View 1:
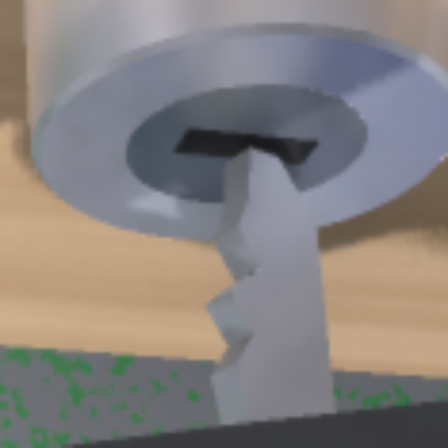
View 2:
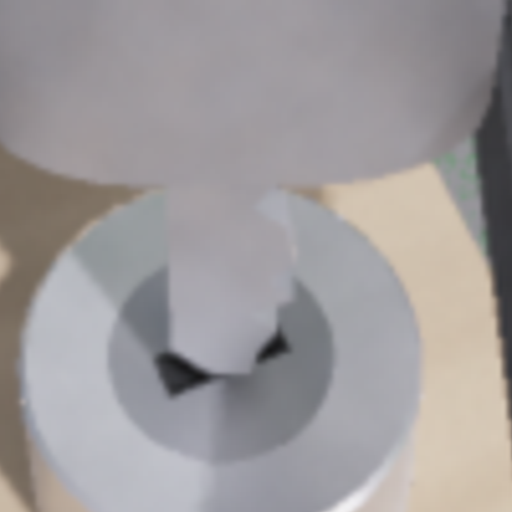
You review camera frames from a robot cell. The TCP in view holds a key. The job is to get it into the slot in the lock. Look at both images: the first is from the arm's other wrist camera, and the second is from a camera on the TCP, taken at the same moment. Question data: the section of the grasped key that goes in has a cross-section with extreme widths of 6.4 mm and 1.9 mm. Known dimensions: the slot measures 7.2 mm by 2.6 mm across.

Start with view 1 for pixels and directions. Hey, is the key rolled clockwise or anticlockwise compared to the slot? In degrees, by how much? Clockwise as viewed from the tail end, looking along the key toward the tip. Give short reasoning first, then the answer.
Across its tip, its midline runs from [239, 168] to [264, 152]
Matched to the slot, that would run from [245, 169] to [258, 151]
So it's rolled about 23° clockwise
Answer: Clockwise, 23°
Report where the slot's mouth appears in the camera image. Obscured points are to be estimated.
[245, 146]
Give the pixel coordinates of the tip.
[251, 160]
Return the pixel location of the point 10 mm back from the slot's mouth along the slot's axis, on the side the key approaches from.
[262, 322]
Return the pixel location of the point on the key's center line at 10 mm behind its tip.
[268, 339]
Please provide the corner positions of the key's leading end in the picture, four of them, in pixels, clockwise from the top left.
[225, 163], [250, 147], [278, 158], [253, 173]
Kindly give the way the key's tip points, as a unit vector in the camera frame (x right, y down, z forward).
[-0.03, -0.91, 0.41]
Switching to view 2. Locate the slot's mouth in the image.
[221, 354]
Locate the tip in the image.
[232, 358]
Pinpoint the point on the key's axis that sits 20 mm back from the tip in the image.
[232, 170]
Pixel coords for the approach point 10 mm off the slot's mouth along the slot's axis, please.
[220, 266]
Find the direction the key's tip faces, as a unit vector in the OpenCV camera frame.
[0.00, 0.64, 0.77]
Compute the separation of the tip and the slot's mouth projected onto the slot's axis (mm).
1.4 mm
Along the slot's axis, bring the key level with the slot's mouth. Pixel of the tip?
[232, 370]
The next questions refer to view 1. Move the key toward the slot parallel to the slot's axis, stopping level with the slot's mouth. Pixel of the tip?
[249, 135]
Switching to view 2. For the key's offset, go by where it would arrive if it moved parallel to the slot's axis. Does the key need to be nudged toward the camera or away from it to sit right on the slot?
Away from it
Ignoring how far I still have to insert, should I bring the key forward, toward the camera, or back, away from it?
I should bring it back.
